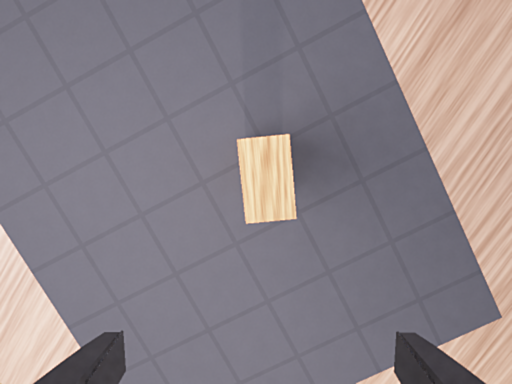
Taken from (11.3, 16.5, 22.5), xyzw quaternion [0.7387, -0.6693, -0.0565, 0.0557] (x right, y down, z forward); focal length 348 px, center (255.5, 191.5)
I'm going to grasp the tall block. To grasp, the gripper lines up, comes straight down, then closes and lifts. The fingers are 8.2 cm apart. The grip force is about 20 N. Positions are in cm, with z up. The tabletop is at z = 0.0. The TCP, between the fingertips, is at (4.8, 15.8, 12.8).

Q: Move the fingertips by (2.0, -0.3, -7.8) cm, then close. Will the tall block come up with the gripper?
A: No
